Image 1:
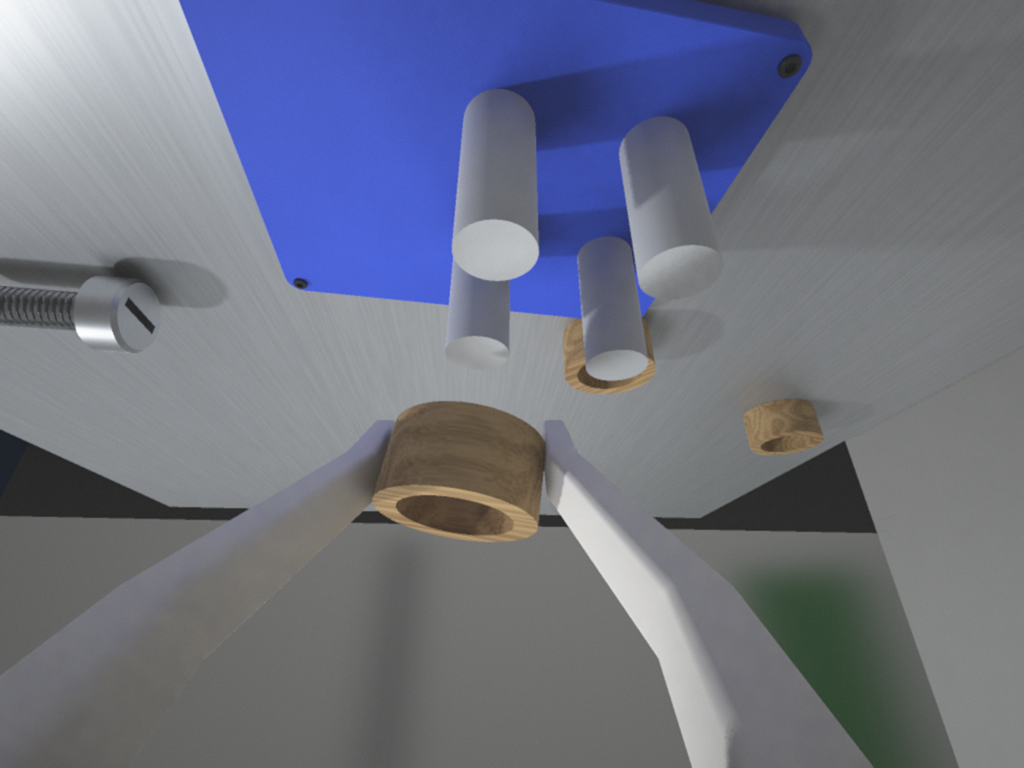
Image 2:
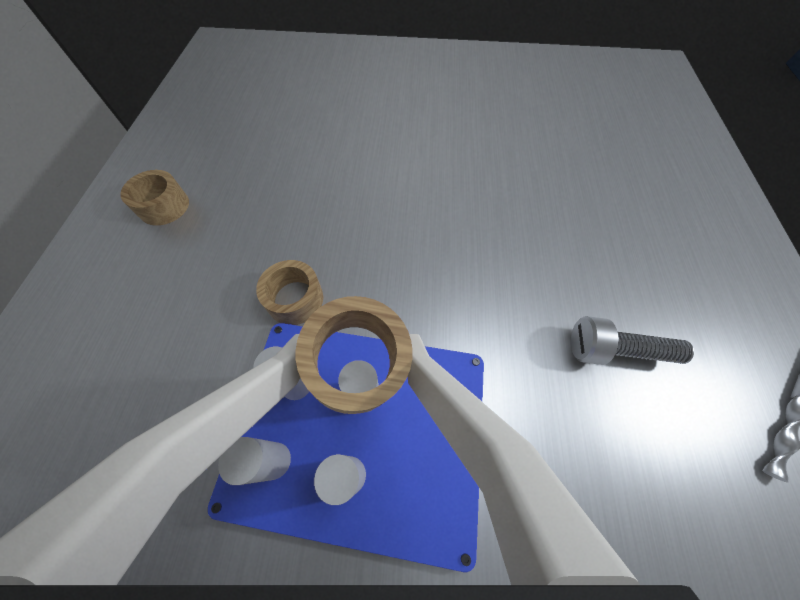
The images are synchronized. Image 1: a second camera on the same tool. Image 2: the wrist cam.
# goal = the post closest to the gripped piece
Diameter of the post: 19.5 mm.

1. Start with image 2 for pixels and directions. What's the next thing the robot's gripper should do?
Swing the gripped piece's rear end 7° left and 5° toward the top of the picture, pivoting on its leading end. Then slide it straight on.
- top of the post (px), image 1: (477, 353)
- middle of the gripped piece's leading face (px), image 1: (470, 439)
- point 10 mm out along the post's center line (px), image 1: (475, 383)
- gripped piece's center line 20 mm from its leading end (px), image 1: (456, 510)
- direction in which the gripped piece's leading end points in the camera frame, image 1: [0.13, -0.82, 0.55]
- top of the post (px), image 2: (357, 379)
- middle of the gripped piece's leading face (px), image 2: (354, 361)
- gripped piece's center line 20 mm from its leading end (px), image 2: (355, 351)
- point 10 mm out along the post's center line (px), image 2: (356, 374)
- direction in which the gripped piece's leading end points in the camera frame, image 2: [-0.13, 0.36, 0.92]
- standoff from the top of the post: 27.3 mm
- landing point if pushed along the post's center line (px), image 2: (359, 377)
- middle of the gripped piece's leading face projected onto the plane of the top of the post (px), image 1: (475, 355)

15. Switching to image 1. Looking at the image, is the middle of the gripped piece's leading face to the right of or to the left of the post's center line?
left

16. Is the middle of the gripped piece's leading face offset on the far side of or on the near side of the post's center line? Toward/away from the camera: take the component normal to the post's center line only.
far side

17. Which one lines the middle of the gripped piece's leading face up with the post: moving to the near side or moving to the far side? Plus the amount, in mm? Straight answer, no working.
near side, 1.2 mm

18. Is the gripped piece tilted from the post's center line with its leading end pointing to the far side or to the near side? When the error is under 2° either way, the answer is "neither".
far side

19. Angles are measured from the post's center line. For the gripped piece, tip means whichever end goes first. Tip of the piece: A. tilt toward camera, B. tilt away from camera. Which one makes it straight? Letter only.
A
